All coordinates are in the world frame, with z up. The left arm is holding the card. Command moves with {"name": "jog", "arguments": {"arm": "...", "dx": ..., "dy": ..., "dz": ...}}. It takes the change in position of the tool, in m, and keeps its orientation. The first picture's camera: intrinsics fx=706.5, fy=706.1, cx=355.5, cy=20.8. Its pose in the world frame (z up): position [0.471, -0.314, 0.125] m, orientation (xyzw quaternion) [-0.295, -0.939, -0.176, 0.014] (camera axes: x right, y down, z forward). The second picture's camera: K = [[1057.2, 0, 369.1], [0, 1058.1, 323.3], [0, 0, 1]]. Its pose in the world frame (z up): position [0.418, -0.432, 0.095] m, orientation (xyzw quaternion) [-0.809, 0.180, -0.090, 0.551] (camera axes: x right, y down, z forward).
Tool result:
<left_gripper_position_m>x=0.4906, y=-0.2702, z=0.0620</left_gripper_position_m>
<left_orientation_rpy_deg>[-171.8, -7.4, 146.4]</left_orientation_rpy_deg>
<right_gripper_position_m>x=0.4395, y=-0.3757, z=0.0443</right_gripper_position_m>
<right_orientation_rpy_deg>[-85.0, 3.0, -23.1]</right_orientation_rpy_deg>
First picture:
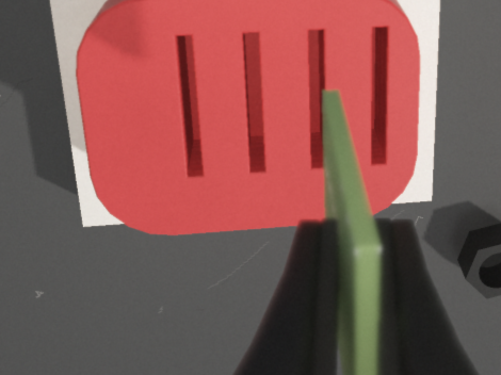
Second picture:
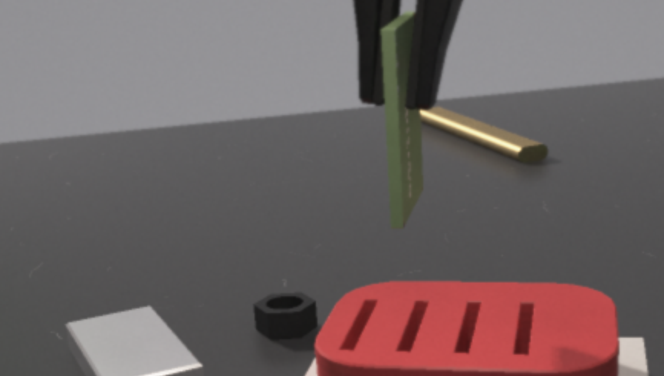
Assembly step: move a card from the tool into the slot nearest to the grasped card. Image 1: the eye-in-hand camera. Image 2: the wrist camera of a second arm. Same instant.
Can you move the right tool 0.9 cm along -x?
{"name": "jog", "arguments": {"arm": "right", "dx": -0.0090, "dy": 0.0000, "dz": 0.0000}}
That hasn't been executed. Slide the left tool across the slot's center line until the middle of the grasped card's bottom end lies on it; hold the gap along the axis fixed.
{"name": "jog", "arguments": {"arm": "left", "dx": 0.0002, "dy": -0.0001, "dz": 0.0000}}
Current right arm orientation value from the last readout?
[-85.0, 3.0, -23.1]
